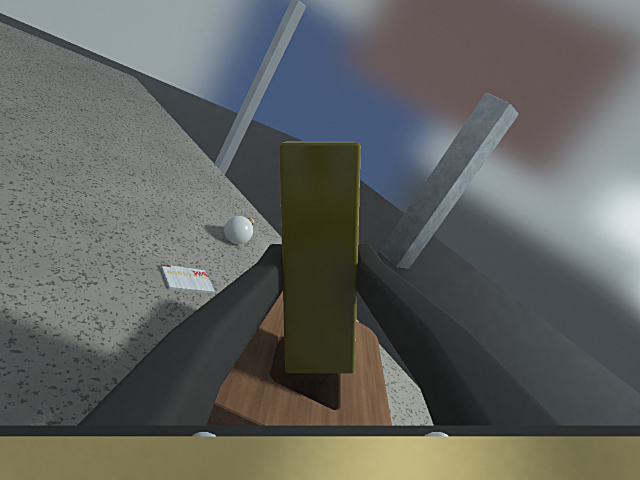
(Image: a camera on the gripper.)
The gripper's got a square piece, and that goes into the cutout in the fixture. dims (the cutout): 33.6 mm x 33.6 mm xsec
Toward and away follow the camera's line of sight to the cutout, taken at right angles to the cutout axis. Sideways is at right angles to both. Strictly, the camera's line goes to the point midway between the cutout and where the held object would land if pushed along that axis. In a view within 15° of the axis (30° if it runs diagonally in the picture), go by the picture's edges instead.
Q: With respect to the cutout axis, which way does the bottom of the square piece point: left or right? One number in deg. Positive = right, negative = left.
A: +30

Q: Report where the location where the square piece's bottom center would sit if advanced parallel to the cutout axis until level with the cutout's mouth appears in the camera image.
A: (309,370)

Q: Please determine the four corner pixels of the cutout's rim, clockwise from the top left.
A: (280,332), (339,362), (339,411), (269,377)

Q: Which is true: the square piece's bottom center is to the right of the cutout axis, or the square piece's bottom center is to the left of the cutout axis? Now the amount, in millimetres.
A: right, 1 mm

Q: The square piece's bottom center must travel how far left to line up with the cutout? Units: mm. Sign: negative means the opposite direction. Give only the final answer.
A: +1

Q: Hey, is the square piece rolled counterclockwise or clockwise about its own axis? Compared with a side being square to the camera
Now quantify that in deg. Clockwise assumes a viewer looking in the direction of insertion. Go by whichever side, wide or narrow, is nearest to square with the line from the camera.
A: 0°

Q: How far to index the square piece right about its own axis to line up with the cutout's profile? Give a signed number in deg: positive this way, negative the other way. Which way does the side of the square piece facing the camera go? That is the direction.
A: -1

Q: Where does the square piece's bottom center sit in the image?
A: (320,355)

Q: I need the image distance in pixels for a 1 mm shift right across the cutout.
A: 2.2

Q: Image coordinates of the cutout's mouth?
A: (307,369)

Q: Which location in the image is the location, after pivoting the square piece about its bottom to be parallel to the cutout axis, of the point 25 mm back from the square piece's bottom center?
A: (348,314)

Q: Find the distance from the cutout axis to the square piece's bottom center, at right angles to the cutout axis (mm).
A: 1 mm
